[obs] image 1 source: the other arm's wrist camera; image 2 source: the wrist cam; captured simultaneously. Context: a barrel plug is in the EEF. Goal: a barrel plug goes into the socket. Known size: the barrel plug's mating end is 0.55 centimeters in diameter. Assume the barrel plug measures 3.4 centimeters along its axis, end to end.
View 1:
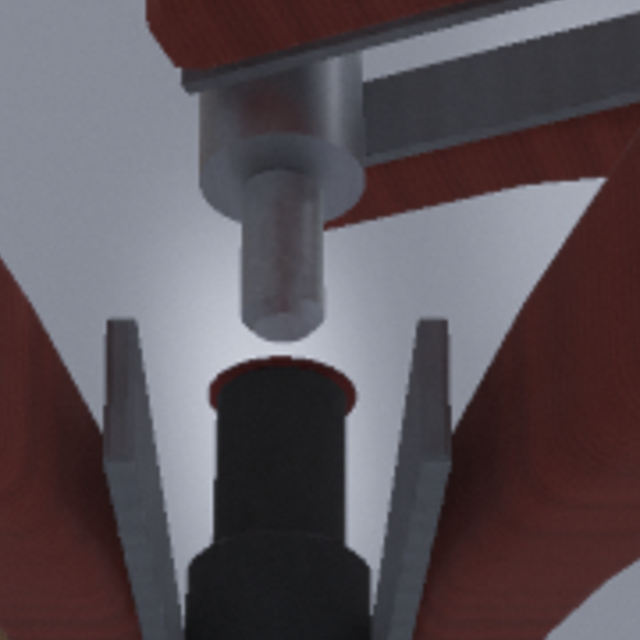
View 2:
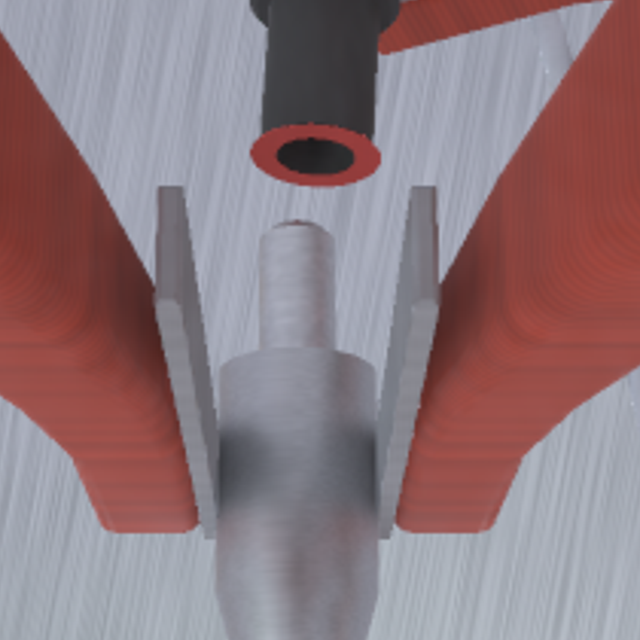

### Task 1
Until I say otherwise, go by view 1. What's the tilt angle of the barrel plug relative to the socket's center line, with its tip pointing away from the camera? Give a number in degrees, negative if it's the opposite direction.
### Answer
3
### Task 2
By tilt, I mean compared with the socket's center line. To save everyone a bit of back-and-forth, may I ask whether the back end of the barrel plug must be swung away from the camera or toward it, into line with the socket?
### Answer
Away
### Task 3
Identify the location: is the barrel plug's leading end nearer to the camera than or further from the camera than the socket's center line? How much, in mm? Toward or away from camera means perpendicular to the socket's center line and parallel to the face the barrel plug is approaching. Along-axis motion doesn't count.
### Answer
1.1 mm further
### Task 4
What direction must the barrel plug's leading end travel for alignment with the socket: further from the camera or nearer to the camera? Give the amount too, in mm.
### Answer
1.1 mm nearer
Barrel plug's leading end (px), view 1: [282, 328]
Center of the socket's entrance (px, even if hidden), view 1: [282, 397]
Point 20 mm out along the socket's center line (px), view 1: [286, 139]
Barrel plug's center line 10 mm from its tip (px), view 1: [282, 196]
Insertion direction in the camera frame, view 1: [-0.02, 0.93, -0.37]
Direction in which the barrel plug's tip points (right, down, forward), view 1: [0.00, 0.95, -0.32]
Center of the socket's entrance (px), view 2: [315, 156]
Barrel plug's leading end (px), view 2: [297, 231]
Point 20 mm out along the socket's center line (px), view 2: [300, 417]
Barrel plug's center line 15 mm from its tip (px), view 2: [297, 429]
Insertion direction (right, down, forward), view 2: [0.06, -0.96, 0.28]
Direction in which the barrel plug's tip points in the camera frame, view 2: [0.00, -0.96, 0.28]
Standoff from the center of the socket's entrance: 5.8 mm
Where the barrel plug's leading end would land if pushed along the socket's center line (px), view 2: [301, 158]
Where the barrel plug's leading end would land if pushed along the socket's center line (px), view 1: [281, 406]
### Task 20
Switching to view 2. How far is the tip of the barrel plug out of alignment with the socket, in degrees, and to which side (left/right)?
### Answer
3 degrees, left
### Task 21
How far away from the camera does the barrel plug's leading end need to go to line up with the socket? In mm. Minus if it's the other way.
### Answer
-0.5
